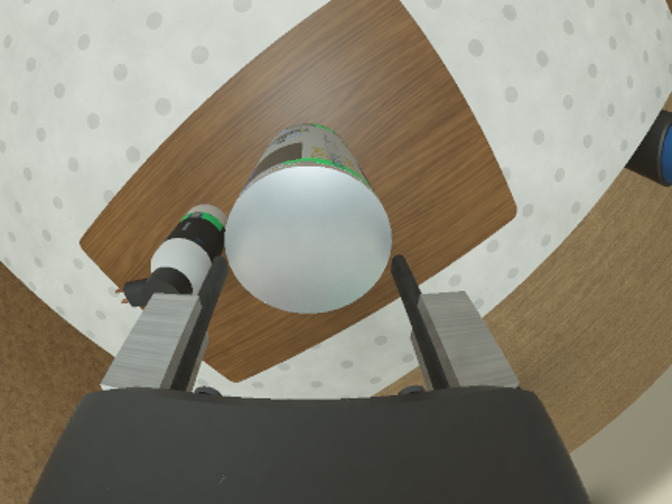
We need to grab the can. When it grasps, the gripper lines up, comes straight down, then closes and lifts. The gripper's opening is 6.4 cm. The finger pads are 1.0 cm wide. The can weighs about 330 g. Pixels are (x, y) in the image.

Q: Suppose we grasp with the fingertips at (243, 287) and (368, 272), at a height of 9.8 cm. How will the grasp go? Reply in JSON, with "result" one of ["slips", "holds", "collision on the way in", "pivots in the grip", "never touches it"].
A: {"result": "slips"}
